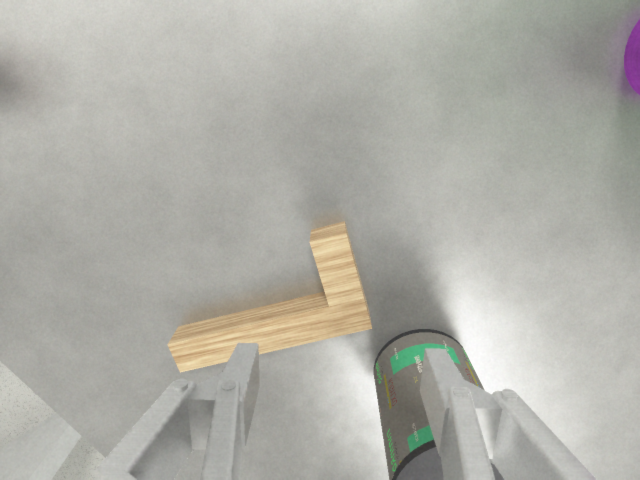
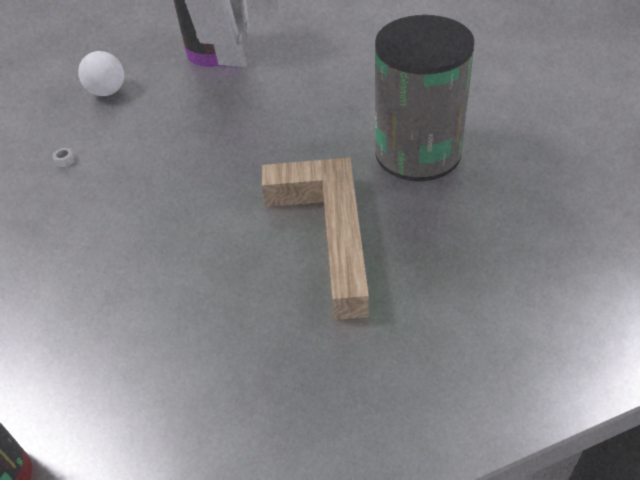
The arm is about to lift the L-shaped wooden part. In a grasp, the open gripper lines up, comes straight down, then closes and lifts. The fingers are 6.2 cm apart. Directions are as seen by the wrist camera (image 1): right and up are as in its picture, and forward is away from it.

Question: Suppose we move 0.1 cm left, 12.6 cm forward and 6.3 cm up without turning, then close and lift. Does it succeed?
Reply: No.

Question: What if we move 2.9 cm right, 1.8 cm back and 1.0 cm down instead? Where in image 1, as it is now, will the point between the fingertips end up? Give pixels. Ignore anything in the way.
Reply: (428, 412)

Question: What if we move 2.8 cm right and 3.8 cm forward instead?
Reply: (396, 344)

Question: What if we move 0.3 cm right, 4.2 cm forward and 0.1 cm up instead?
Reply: (343, 339)

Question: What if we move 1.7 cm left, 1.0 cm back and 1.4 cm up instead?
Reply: (294, 337)

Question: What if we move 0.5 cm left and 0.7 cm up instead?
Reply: (328, 349)

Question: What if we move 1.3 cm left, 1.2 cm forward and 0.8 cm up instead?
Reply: (308, 339)
